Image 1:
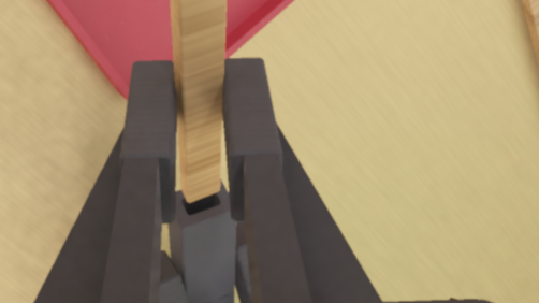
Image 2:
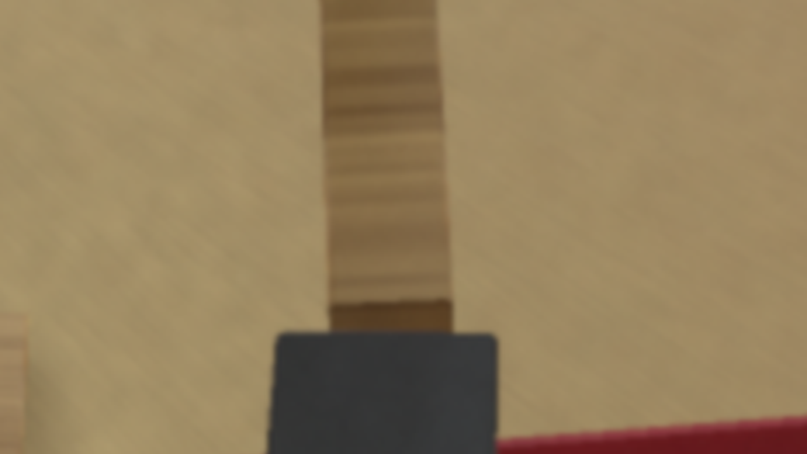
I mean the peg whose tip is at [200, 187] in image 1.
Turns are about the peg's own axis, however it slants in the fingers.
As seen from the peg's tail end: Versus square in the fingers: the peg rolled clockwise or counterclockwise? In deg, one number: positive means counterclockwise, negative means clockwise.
21

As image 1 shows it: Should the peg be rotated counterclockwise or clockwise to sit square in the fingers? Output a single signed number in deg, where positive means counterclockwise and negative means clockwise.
-21

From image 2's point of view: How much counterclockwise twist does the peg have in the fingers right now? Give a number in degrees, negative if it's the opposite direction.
-21

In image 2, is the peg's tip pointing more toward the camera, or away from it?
toward
